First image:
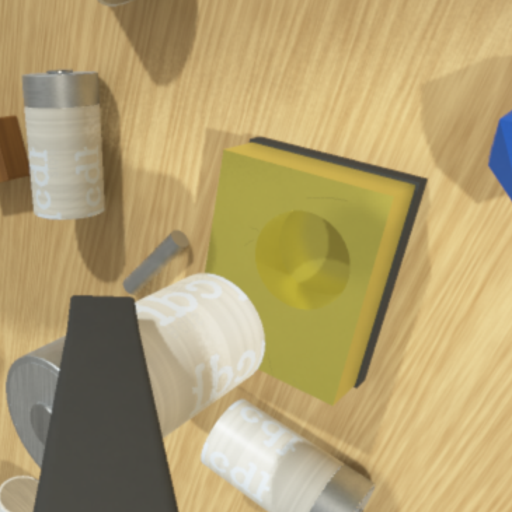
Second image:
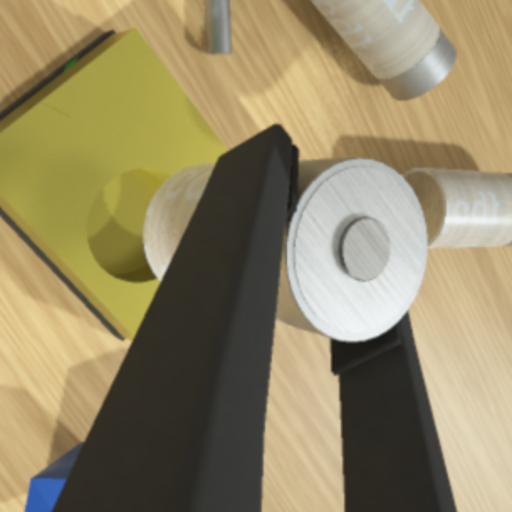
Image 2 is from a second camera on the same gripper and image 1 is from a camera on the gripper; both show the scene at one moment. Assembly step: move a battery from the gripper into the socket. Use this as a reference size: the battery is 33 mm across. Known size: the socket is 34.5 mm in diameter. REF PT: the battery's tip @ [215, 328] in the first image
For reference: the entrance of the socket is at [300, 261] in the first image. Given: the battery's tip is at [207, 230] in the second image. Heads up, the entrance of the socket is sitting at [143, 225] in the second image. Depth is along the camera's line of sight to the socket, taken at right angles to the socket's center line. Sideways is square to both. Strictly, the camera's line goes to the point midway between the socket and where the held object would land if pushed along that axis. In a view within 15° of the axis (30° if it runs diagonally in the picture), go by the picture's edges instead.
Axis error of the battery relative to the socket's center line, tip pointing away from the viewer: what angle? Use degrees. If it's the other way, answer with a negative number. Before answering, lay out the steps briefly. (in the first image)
If it were straight, the battery would be seen about 41° from end-on
It's seen about 43° from end-on
Its back end leans 43 - 41 = 2° away from the viewer, so its tip points toward the viewer
Answer: -2
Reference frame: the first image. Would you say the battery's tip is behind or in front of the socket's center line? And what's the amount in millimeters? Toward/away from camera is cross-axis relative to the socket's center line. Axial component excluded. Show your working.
The first image: tip at [215, 328], socket at [300, 261]
The second image: tip at [207, 230], socket at [143, 225]
Let g be the gap along the axis, d the offset away from the first image's camera, and s the offset downward in the first image
s ≈ 4.7 mm
In the first image it looks 29.5 mm out along the axis: 0.52 g + 0.85 d - 0.02 s = 29.5
In the second image it looks -2.4 mm across the axis (down is positive): -0.97 d + 0.26 s = -2.4
Solving: g = 50.8 mm, d = 3.7 mm
Answer: Behind, 3.7 mm
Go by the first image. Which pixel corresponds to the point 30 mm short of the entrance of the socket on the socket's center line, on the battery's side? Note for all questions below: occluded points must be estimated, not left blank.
[253, 287]
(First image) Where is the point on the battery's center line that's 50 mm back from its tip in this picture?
[86, 404]
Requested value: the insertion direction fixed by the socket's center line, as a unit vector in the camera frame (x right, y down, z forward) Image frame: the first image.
[0.66, -0.30, 0.69]
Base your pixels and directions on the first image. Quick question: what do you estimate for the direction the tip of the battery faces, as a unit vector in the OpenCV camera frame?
[0.69, -0.32, 0.65]
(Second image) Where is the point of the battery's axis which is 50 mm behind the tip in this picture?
[327, 244]
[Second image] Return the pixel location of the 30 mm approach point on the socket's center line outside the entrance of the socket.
[187, 235]
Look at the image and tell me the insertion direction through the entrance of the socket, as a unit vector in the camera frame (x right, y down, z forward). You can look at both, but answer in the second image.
[-0.61, 0.01, 0.79]
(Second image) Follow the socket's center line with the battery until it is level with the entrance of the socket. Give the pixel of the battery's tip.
[129, 212]
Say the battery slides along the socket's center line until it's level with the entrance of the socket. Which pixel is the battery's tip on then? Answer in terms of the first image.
[299, 278]
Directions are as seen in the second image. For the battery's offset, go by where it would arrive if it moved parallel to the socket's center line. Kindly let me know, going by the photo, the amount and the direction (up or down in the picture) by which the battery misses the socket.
Up, 2.5 mm
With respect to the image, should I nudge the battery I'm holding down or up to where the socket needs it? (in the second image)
down
